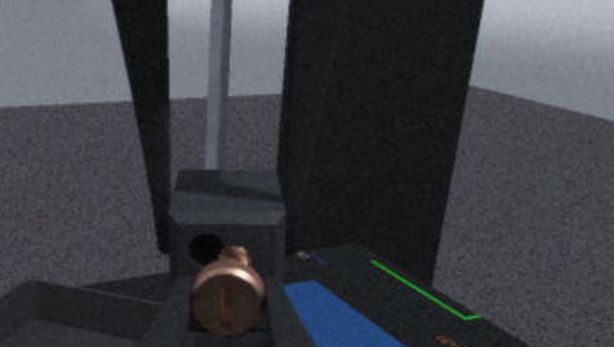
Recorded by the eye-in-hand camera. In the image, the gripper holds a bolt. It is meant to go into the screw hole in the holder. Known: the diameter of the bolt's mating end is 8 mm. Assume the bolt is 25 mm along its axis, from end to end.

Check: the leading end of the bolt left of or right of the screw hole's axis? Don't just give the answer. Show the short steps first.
Tip at [233, 261], screw hole at [206, 251]
Gap along the axis ≈ 0.4 mm
Pushed straight in, it lands at [233, 261]
Its miss has a component of 27.5 px right
Scale that way ≈ 4.32 px/mm
Offset = 27.5 / 4.32 = 6.4 mm
Answer: Right
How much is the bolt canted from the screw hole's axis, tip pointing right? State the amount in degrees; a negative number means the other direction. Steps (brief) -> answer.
Tip at [233, 261]
20 mm back along its center line: [228, 294]
If it were straight, that would be at [234, 295]
The difference has a component of 5.9 px left
At about 4.85 px/mm, that's 5.9 / 4.85 = 1.2 mm
Its tail end leans asin(1.2 / 20) = 3° that way, so its tip points right
Answer: 3
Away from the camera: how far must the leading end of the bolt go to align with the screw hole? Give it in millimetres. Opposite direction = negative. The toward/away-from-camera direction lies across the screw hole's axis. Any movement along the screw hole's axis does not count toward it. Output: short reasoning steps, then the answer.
Tip at [233, 261], screw hole at [206, 251]
Gap along the axis ≈ 0.4 mm
Pushed straight in, it lands at [233, 261]
Its miss has a component of 8.4 px farther from the camera
Scale that way ≈ 4.07 px/mm
Offset = 8.4 / 4.07 = 2.1 mm
Answer: -2.1
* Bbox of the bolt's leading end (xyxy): [217, 246, 250, 277]
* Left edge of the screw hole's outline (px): [187, 250]
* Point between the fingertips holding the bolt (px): [227, 285]
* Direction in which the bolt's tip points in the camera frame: [0.07, -0.38, 0.92]
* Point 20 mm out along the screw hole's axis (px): [203, 283]
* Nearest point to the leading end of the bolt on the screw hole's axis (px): [206, 252]
